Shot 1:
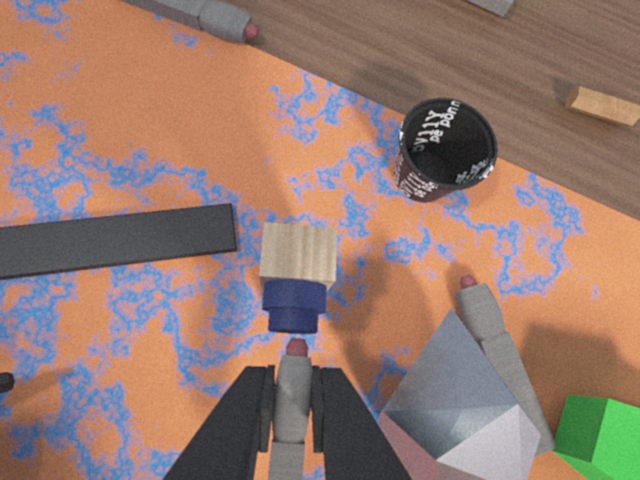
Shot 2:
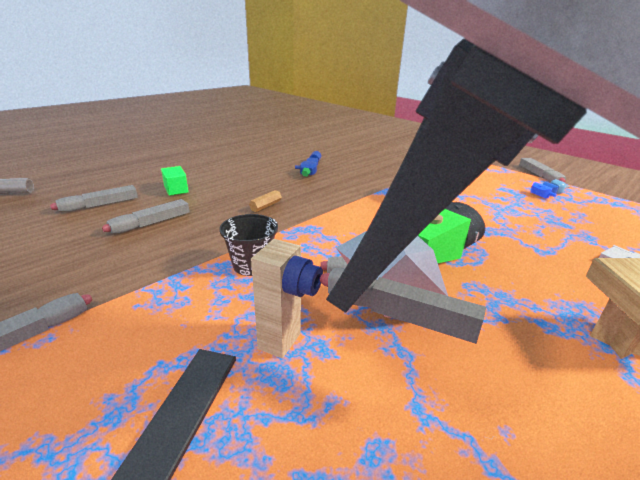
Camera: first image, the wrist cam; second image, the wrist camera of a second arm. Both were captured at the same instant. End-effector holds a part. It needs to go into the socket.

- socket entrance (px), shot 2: (317, 281)
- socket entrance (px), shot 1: (292, 332)
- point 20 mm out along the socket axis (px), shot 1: (287, 409)
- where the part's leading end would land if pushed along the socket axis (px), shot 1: (298, 332)
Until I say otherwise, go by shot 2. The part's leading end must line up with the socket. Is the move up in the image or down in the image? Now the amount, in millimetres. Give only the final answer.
down, 2 mm
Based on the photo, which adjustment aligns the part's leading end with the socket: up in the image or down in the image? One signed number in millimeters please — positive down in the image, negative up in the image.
+2
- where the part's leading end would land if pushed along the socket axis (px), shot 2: (318, 277)
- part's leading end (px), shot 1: (298, 338)
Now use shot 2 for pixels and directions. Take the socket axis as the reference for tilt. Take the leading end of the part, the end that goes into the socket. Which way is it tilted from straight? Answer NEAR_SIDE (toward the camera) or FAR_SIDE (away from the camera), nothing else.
FAR_SIDE
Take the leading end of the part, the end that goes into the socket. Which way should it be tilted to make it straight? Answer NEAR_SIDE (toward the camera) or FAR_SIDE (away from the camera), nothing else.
NEAR_SIDE
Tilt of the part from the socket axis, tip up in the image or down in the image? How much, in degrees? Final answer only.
up, 0.4 degrees
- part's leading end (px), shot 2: (322, 278)
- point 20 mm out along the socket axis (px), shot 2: (359, 294)
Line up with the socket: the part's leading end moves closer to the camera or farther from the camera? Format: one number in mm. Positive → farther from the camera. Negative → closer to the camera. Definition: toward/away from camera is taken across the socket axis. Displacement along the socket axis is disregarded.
0
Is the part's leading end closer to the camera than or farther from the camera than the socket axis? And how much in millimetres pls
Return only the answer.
0 mm
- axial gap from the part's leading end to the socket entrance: 2 mm
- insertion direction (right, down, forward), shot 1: [0.04, -0.96, 0.28]
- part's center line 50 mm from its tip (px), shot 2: (433, 311)
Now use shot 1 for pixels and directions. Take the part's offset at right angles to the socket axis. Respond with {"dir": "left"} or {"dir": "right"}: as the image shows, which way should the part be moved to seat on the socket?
{"dir": "left"}
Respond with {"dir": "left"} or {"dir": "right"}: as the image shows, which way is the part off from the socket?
{"dir": "right"}
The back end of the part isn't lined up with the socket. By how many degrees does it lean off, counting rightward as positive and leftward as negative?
-2.2°
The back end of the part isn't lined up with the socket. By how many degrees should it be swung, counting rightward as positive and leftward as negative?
+2.2°
